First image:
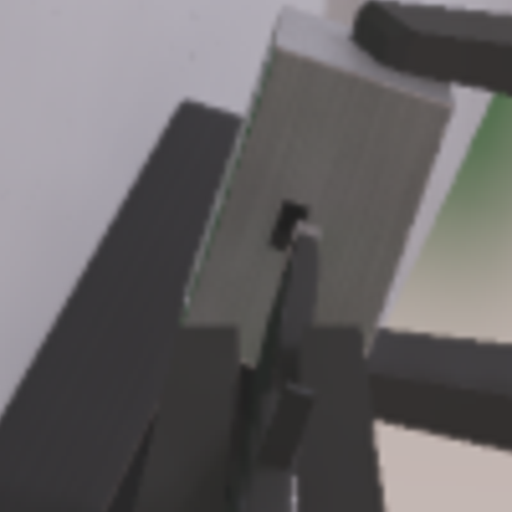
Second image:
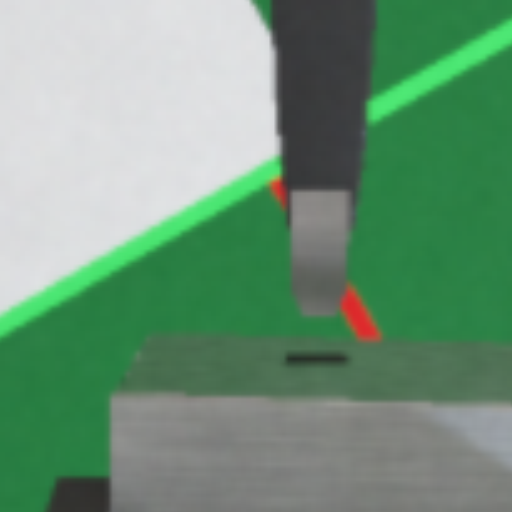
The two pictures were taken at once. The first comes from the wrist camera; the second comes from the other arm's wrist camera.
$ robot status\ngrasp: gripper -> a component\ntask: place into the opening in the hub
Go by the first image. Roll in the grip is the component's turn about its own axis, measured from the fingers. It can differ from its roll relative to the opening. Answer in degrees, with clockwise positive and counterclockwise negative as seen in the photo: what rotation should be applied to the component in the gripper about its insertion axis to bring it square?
-19.3°

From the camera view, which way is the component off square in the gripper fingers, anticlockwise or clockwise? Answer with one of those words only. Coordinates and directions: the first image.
clockwise

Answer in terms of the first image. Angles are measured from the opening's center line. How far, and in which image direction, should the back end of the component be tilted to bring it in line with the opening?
1.5° to the right

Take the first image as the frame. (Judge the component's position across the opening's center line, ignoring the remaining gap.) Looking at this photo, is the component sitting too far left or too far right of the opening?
It's sitting too far right.

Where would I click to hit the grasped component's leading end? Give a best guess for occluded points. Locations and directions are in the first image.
[301, 240]

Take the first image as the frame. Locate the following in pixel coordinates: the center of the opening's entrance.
[289, 227]

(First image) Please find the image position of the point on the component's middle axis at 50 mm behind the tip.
[270, 429]

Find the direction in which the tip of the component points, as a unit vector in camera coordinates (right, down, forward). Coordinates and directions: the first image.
[0.02, -0.11, 0.99]

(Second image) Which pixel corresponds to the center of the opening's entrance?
[317, 359]

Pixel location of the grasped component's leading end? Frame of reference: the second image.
[319, 314]

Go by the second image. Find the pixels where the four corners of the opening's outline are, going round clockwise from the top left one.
[287, 353], [349, 355], [347, 364], [284, 363]

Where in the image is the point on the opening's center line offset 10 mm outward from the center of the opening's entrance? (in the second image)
[318, 232]

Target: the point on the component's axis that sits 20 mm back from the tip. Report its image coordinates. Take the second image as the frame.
[323, 53]

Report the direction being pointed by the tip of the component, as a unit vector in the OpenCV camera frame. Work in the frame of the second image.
[-0.02, 0.99, 0.14]

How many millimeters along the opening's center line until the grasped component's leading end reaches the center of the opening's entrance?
3.9 mm

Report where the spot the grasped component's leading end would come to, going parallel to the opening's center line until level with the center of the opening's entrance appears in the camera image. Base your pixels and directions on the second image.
[319, 363]

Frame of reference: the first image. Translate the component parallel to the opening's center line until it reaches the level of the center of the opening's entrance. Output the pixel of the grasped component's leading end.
[302, 229]

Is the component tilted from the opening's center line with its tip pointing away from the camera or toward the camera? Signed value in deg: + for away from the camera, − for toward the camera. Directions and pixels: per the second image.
-1.6
